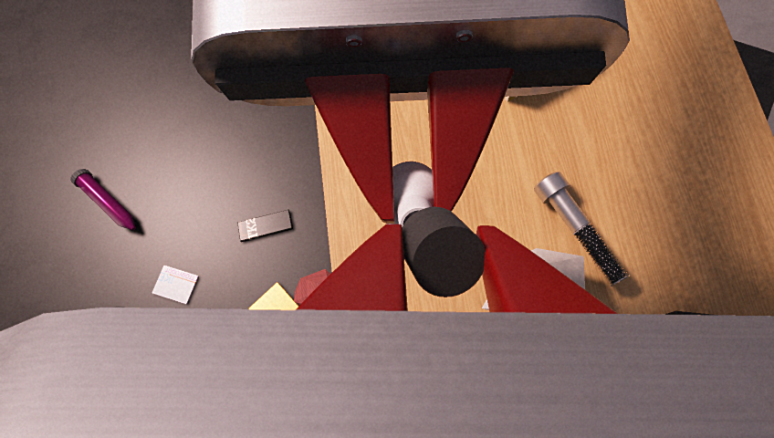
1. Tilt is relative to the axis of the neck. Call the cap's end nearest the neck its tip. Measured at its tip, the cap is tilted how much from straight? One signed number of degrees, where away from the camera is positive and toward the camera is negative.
-3°
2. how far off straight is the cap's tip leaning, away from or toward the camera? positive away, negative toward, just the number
-3°
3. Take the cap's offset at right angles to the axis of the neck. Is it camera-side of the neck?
Yes.
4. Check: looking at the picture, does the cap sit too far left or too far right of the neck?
Too far right
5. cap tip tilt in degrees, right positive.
-8
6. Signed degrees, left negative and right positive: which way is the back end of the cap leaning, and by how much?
+8°
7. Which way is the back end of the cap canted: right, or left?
It's canted right.
